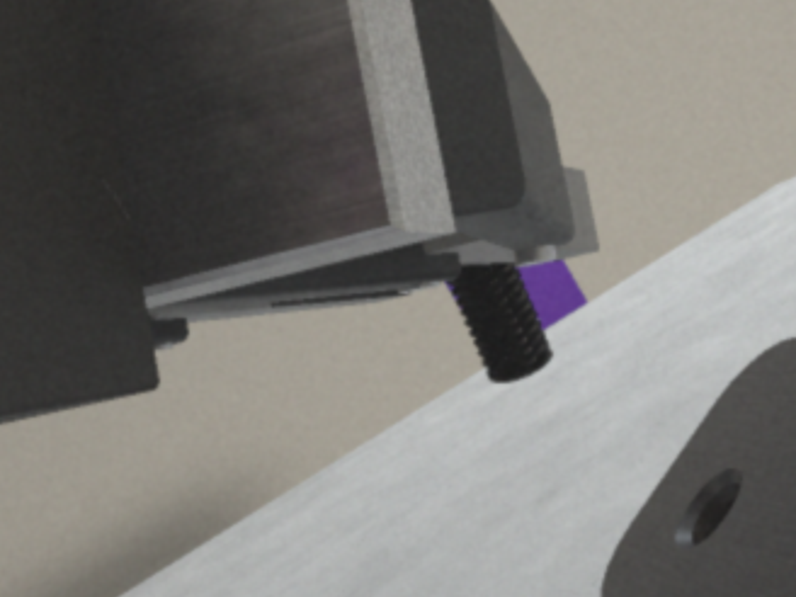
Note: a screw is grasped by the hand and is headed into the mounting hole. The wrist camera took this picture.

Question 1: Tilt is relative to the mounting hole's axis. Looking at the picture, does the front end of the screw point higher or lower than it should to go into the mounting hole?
lower

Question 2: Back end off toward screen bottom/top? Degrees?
Toward screen top, 26°

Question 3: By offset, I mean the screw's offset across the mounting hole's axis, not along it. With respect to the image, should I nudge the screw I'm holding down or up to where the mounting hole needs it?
up

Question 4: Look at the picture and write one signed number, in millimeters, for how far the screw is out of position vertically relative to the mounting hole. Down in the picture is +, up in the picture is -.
+1.2 mm

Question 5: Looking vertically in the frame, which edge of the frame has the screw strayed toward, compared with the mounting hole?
The bottom edge

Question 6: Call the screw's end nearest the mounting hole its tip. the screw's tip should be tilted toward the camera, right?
yes
